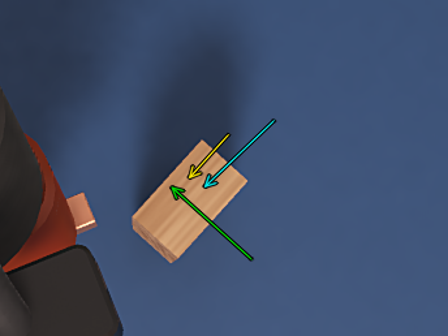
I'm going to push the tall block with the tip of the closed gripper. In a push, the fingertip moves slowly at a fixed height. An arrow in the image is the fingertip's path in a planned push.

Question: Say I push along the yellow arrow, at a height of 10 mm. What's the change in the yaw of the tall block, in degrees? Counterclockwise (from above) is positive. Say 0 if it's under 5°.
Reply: 11
